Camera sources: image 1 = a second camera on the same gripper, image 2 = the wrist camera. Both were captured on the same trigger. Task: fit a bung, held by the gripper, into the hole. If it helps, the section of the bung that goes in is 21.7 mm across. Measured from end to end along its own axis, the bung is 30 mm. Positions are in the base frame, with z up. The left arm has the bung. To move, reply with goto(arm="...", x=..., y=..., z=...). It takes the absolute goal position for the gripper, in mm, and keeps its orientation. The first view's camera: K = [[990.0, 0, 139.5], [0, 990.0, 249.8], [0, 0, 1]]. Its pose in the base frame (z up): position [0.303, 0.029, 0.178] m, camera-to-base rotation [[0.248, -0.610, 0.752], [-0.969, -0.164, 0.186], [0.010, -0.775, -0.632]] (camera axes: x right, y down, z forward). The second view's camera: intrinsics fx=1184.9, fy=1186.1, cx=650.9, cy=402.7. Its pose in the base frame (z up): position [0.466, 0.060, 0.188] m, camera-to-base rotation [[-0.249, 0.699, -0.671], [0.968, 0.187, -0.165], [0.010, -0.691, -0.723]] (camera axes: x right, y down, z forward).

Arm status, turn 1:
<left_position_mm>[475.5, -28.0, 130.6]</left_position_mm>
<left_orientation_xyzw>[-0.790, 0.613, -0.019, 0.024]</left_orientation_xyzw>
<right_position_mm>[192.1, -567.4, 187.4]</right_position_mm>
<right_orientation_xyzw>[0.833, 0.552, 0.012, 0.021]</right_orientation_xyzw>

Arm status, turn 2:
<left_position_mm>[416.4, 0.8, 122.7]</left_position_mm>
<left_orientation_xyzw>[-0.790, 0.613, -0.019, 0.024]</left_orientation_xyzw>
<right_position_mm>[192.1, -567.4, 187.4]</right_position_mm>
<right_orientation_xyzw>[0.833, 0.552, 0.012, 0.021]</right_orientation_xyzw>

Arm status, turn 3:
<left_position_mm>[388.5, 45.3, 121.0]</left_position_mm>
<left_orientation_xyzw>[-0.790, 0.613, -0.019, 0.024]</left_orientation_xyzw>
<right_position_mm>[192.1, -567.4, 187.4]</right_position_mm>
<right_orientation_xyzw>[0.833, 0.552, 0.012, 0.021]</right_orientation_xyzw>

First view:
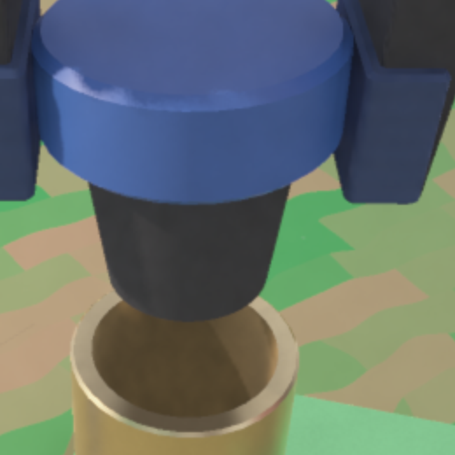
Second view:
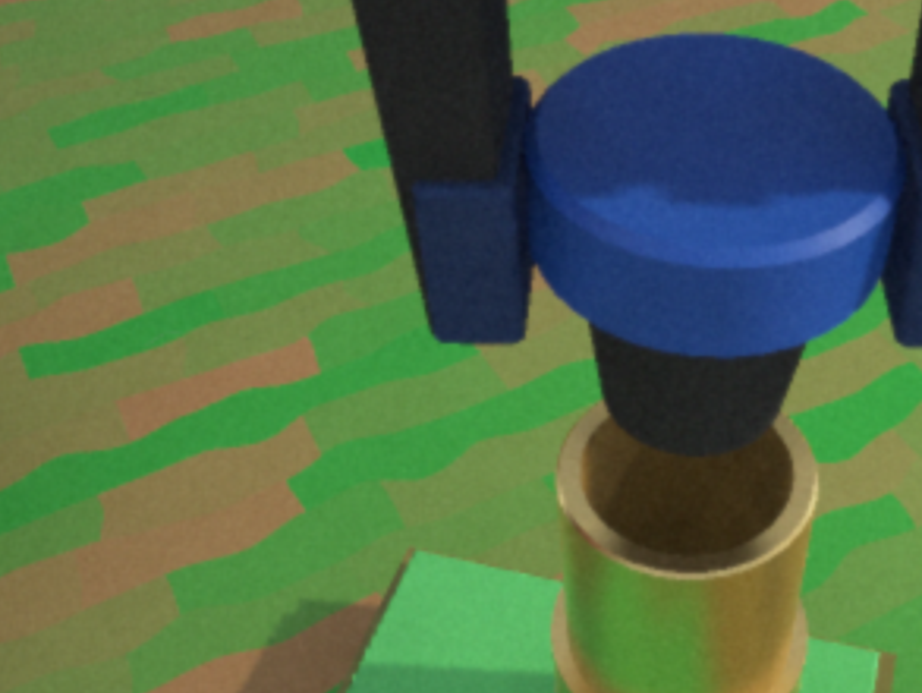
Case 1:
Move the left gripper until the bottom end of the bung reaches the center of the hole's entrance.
goto(arm="left", x=388.6, y=45.2, z=108.7)
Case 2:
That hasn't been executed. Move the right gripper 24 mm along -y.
goto(arm="right", x=192.1, y=-591.4, z=187.4)
